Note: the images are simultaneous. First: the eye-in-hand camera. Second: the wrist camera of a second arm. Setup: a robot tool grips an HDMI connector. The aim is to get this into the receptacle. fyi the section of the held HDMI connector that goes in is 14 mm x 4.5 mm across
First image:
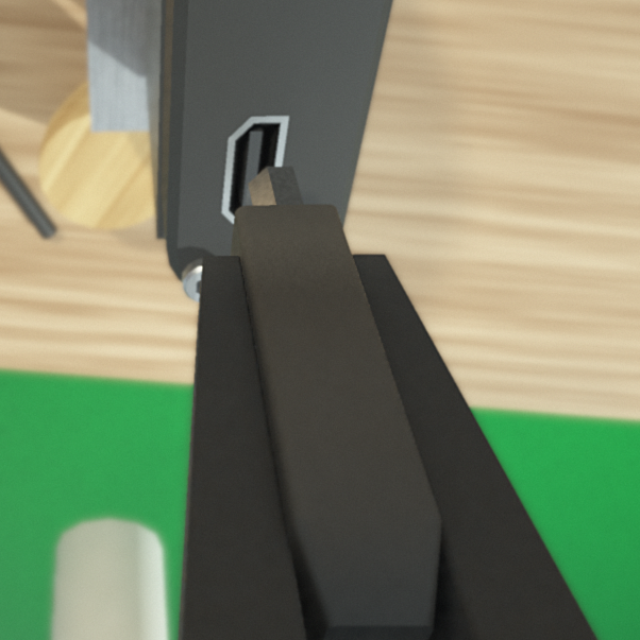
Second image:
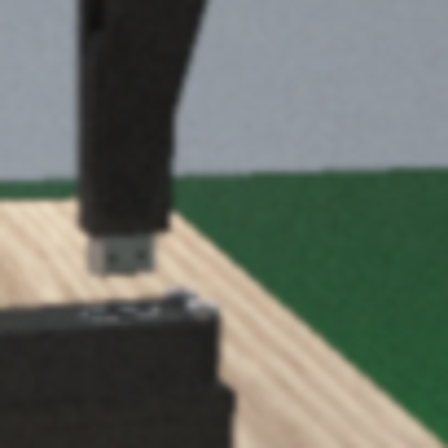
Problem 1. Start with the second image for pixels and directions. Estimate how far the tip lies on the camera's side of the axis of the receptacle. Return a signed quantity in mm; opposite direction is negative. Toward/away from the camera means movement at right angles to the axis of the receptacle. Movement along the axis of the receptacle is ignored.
-0.2
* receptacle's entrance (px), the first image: (252, 176)
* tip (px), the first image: (263, 218)
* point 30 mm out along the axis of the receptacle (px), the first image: (293, 360)
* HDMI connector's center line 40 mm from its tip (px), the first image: (334, 535)
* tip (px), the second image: (122, 274)
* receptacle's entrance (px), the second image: (121, 313)
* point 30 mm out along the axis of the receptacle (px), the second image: (125, 170)
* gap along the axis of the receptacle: 8.3 mm
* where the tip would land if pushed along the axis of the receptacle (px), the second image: (120, 312)
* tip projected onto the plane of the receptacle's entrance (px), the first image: (254, 176)
